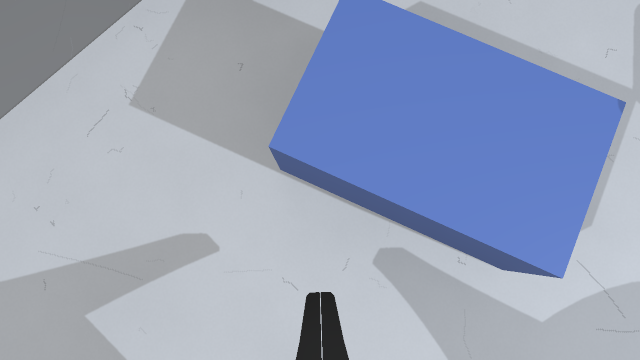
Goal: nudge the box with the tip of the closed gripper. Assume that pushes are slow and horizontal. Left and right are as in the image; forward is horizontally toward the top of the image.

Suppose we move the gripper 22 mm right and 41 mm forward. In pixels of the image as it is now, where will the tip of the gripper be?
[399, 146]

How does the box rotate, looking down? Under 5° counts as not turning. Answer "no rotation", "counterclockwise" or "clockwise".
clockwise

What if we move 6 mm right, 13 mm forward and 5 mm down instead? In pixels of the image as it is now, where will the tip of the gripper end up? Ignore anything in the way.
[341, 246]

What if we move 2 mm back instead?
[320, 305]
